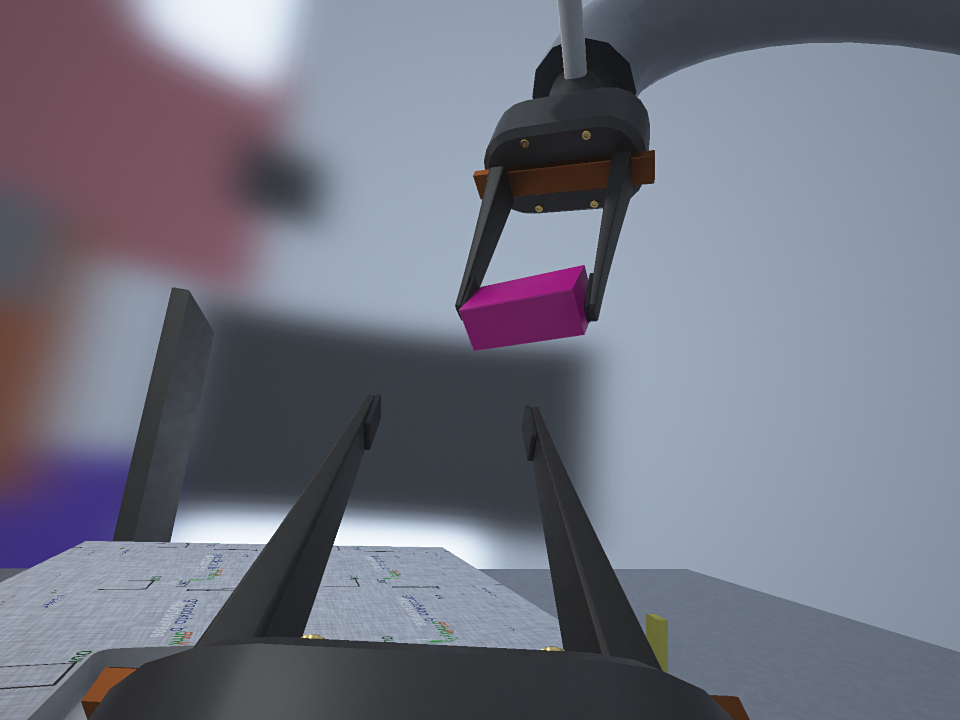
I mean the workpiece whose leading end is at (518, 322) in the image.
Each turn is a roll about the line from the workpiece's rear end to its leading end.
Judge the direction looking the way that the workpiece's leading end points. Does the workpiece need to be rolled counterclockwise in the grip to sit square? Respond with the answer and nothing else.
yes
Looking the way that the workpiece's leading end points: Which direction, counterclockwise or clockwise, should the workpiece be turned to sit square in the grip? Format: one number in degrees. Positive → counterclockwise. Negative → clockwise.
10
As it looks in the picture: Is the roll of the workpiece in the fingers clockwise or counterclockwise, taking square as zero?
counterclockwise
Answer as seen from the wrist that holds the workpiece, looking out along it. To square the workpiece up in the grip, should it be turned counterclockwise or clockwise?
counterclockwise
